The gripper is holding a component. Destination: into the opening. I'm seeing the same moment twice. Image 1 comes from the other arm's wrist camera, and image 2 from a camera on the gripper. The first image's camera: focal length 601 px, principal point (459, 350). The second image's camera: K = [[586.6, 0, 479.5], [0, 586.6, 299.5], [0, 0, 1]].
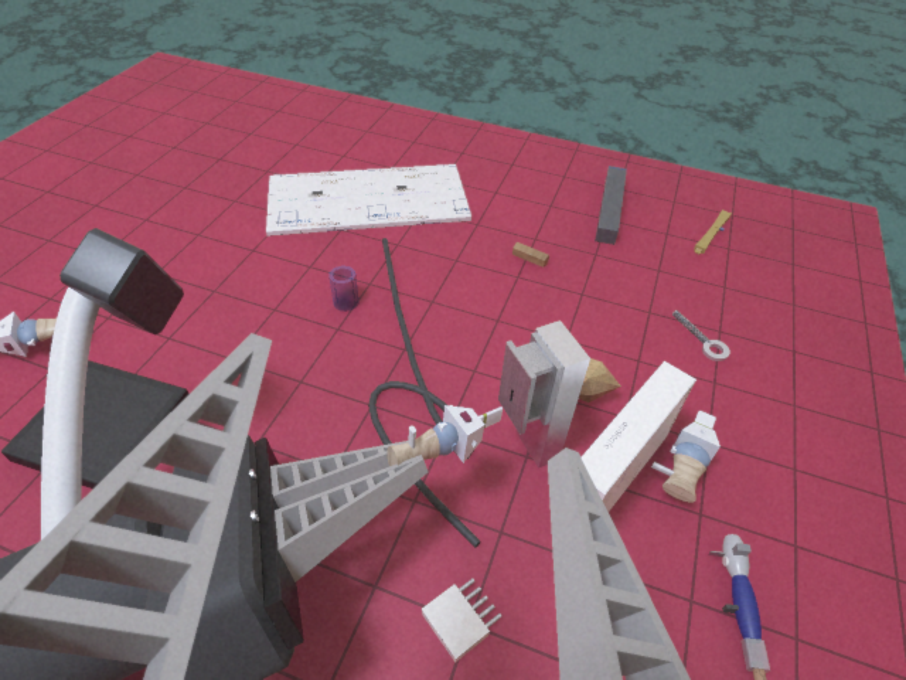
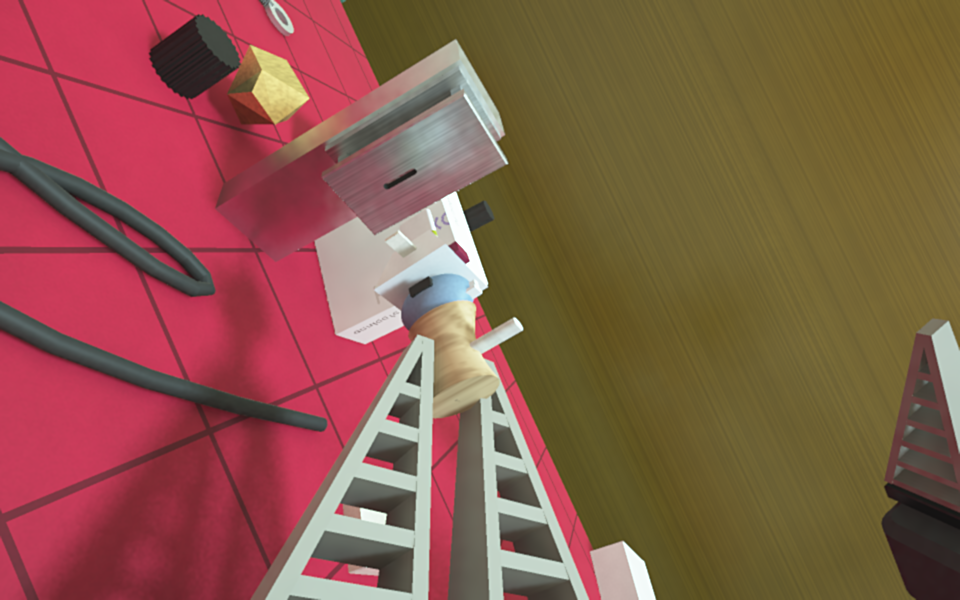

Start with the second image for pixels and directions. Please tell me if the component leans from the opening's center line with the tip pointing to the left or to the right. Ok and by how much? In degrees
left, 8°
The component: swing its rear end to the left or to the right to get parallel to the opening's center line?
left
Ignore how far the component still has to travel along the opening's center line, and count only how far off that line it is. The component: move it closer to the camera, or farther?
Closer
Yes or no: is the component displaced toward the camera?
No
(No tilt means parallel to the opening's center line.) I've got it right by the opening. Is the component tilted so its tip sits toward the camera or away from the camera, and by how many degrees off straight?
Tip toward the camera, 3°
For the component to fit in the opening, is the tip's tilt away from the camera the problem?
No
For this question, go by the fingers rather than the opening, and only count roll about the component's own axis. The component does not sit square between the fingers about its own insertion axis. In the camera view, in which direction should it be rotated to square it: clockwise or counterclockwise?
Counterclockwise
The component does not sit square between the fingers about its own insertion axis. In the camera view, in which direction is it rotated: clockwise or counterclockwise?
Clockwise
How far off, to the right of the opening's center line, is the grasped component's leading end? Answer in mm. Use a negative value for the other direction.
3.3
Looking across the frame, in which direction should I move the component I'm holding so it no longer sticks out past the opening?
To the left.
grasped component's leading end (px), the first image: (500, 414)
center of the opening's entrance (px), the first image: (511, 395)
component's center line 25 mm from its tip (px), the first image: (456, 433)
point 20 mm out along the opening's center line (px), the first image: (475, 409)
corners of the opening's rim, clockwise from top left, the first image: (511, 387), (513, 390), (511, 403), (509, 400)
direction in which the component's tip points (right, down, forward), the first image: [0.84, -0.31, 0.44]
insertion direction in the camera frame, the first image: [0.91, -0.29, 0.31]
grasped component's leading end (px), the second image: (414, 219)
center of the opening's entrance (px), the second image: (400, 179)
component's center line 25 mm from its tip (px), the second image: (431, 284)
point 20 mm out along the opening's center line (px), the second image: (401, 223)
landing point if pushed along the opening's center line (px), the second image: (412, 198)
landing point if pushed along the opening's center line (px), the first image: (518, 407)
